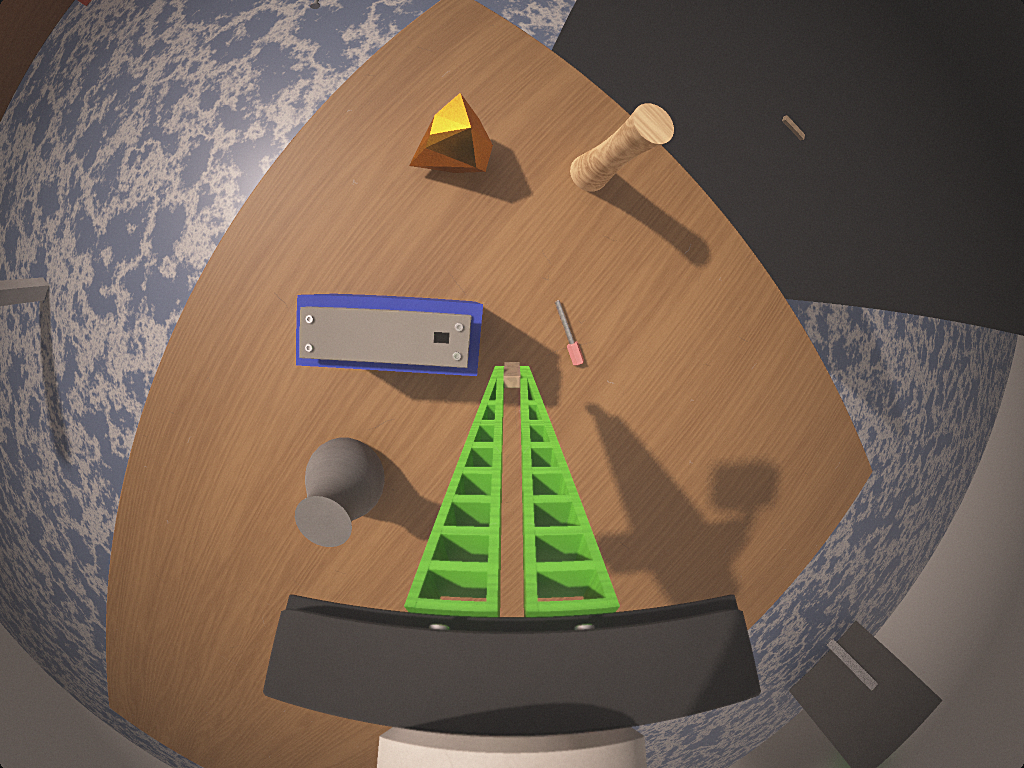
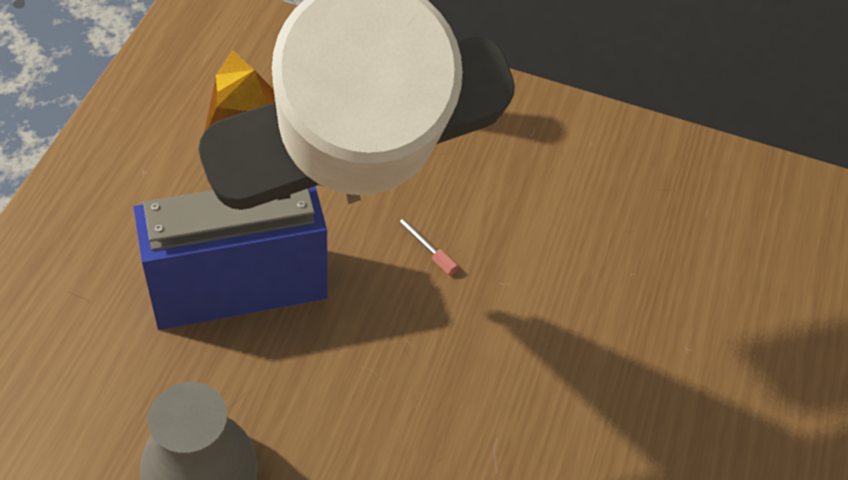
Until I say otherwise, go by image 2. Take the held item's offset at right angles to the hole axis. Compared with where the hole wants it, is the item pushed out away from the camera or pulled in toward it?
Pulled in
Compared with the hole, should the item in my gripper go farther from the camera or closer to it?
It should go farther from the camera.
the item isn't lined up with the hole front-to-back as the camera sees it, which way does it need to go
back, away from the camera
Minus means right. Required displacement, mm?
35.8 mm
